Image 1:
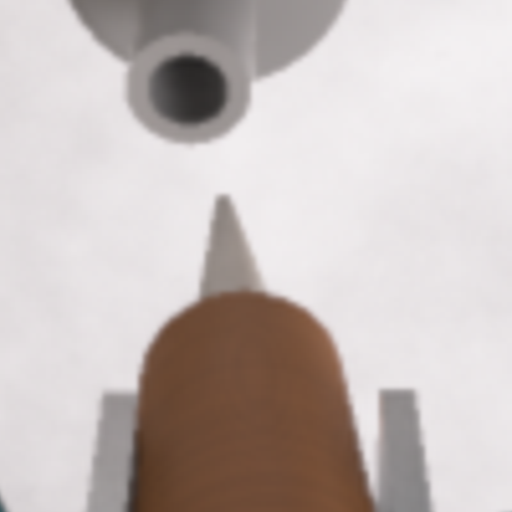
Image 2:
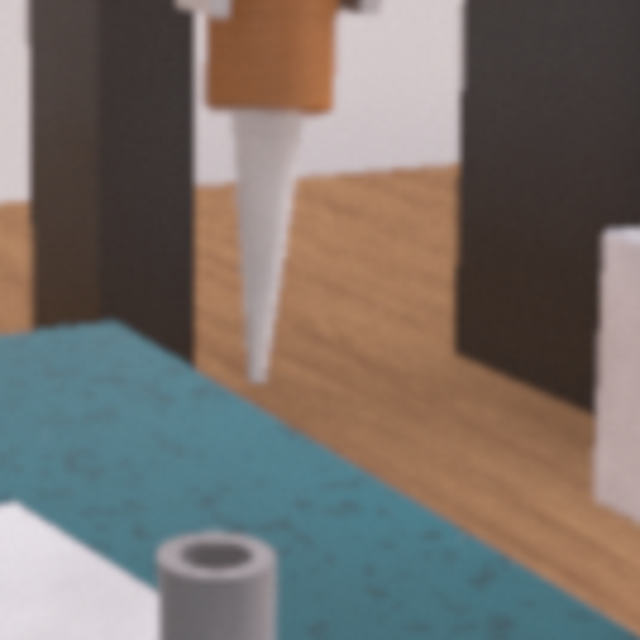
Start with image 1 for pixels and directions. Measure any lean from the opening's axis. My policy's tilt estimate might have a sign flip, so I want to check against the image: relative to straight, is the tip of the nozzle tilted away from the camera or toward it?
The tip is tilted away from the camera.
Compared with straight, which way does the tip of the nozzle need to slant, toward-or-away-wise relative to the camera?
Toward the camera
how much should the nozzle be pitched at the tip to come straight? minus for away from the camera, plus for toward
+10°
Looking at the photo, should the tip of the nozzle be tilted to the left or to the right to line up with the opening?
To the right.
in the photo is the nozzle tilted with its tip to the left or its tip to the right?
left
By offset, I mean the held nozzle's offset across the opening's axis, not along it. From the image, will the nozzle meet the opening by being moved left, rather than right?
Yes
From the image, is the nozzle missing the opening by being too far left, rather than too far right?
No
